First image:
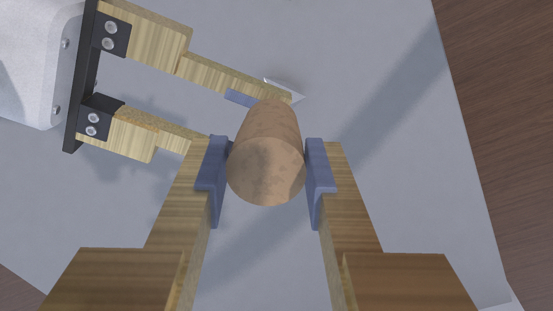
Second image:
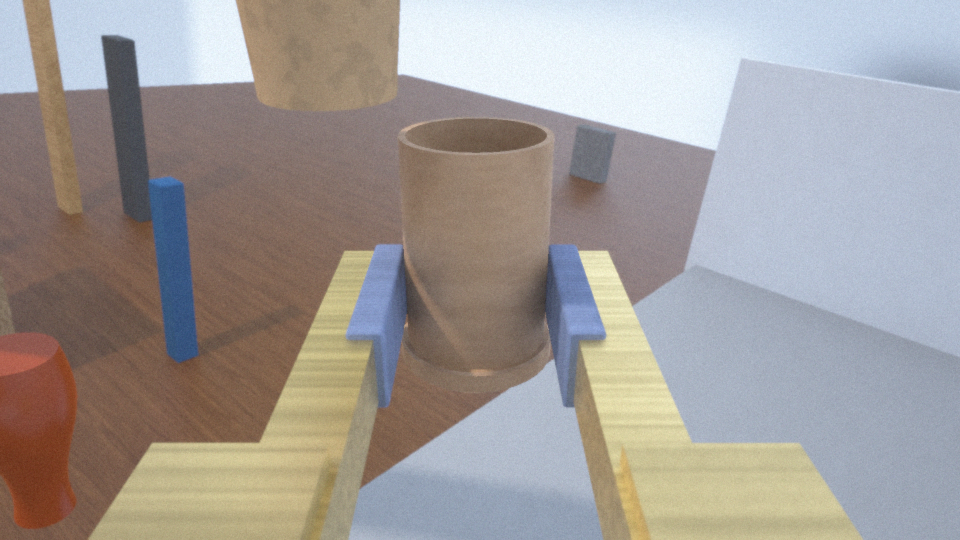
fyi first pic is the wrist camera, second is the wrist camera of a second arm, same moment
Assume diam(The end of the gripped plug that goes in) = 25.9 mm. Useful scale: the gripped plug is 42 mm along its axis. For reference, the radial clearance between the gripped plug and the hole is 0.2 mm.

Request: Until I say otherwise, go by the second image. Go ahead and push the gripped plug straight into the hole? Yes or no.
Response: No. Tilt the gripped plug's back end 3 degrees away from the camera, pivoting on its tip. Shift the gripped plug 25.3 mm right and 6.8 mm away from the camera. Then guide it straight in.
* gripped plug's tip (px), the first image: [271, 123]
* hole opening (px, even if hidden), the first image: [270, 164]
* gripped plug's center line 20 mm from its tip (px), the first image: [268, 144]
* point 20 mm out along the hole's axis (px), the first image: [270, 187]
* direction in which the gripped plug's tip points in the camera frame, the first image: [0.04, -0.48, 0.88]
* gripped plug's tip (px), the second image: [328, 94]
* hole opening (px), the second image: [476, 133]
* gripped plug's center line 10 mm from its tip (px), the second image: [323, 30]
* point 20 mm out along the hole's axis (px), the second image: [476, 18]
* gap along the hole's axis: 9.0 mm
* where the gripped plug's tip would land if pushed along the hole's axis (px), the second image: [334, 147]
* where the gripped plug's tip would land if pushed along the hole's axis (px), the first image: [271, 115]
